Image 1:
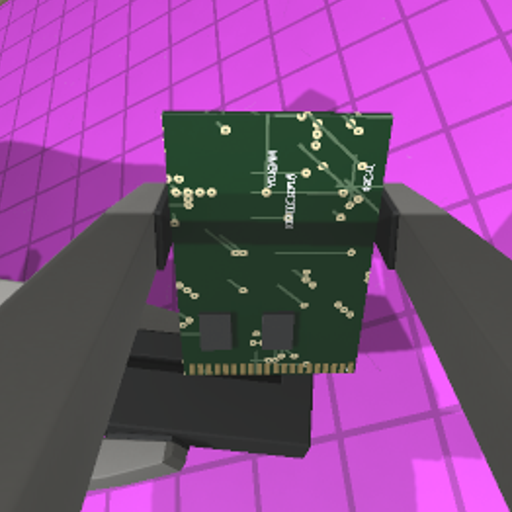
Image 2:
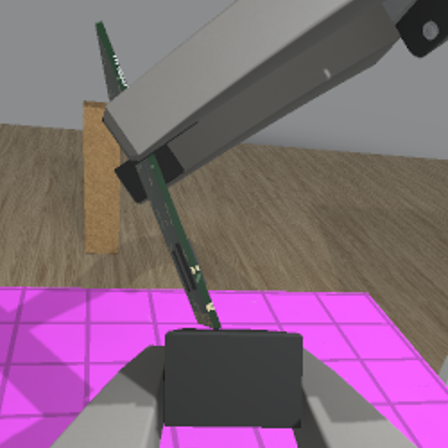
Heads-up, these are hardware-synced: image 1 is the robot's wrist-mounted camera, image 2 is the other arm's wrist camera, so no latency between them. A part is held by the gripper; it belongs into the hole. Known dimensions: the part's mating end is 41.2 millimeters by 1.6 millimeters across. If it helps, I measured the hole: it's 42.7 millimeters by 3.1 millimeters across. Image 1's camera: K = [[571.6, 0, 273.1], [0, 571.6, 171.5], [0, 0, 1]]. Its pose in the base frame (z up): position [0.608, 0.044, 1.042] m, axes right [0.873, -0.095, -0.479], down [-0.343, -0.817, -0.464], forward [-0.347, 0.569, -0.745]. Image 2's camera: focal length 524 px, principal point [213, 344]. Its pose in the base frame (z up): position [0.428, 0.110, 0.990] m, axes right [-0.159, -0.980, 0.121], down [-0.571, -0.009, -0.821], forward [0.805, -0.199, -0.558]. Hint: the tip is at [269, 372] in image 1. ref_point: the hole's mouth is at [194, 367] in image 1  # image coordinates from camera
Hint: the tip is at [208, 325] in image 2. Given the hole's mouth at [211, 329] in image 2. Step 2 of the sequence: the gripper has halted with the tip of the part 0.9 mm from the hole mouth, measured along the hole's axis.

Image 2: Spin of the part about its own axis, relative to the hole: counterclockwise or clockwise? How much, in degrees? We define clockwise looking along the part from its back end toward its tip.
Counterclockwise, 6°
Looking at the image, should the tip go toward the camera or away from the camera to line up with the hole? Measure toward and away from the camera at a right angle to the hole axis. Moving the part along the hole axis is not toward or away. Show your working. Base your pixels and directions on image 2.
Image 2: tip at [208, 325], hole at [211, 329]
Image 1: tip at [269, 372], hole at [194, 367]
Let g be the gap along the axis, d the offset away from image 2's camera, and s the offset to the right in image 2
s ≈ -0.7 mm
In image 2 it looks 1.1 mm out along the axis: 1.0 g + 0.01 d = 1.1
In image 1 it looks 17.5 mm across the axis (right is positive): 0.94 d - 0.33 s = 17.5
Solving: g = 0.9 mm, d = 18.4 mm
Answer: Toward
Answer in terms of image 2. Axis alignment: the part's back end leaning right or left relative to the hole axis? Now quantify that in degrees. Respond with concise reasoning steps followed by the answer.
Tip at [208, 325]
50 mm back along its center line: [136, 142]
If it were straight, that would be at [211, 133]
The difference has a component of 74.1 px left
At about 3.89 px/mm, that's 74.1 / 3.89 = 19.0 mm
Its back end leans asin(19.0 / 50) = 22° that way, so its tip points right
Answer: Left, 22°
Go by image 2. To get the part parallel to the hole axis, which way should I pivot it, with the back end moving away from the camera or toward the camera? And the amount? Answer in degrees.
Away, 5°
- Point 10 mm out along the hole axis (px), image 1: [192, 354]
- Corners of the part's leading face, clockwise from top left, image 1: [185, 370], [352, 368], [353, 373], [184, 375]
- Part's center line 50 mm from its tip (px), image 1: [275, 203]
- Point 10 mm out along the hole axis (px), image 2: [211, 285]
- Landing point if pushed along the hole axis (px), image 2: [208, 328]
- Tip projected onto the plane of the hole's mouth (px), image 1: [269, 373]
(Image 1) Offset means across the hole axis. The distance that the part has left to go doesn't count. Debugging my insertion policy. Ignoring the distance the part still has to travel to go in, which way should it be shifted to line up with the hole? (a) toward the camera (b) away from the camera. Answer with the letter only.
b
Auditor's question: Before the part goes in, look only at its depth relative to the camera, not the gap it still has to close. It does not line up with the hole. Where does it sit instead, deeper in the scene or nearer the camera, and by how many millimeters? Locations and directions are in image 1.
Nearer the camera, 1.4 mm
